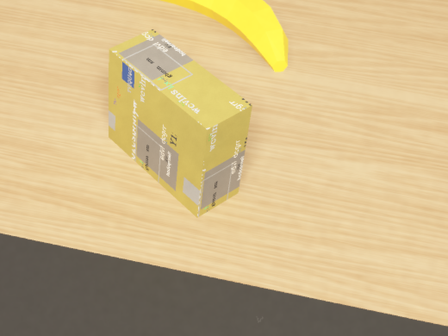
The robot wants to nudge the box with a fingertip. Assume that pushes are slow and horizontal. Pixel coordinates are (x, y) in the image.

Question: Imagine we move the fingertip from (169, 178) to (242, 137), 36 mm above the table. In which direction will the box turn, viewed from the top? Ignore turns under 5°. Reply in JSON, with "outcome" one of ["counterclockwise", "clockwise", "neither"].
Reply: {"outcome": "counterclockwise"}
